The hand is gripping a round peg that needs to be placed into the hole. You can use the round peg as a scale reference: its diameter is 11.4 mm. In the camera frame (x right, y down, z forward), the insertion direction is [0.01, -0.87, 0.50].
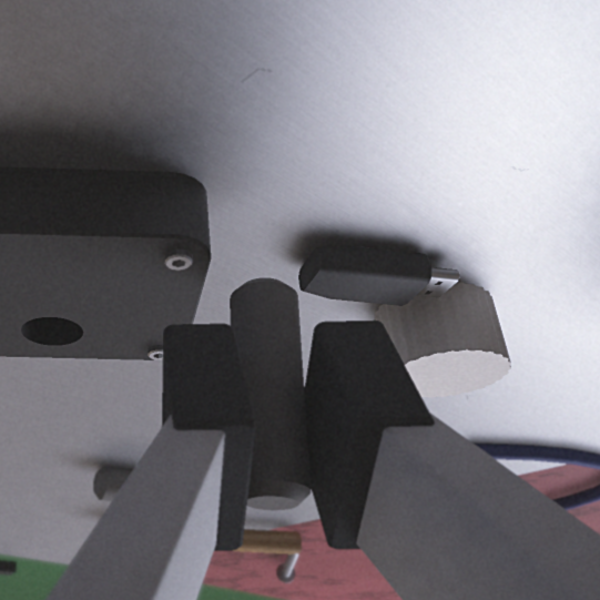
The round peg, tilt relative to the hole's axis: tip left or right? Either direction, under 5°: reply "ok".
ok
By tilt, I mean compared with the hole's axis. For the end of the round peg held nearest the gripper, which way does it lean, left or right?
left
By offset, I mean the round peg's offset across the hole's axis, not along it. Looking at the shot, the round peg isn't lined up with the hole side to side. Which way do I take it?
Left
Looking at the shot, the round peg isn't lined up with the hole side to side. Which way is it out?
Right
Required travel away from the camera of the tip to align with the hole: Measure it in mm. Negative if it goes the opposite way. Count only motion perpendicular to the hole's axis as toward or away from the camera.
15.0
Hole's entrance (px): [52, 331]
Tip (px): [263, 289]
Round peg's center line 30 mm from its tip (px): [270, 460]
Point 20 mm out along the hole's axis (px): [46, 431]
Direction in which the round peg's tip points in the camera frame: [0.07, -0.87, 0.49]
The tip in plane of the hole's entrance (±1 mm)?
Yes
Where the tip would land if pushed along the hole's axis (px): [263, 287]
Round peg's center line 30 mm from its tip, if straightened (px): [281, 460]
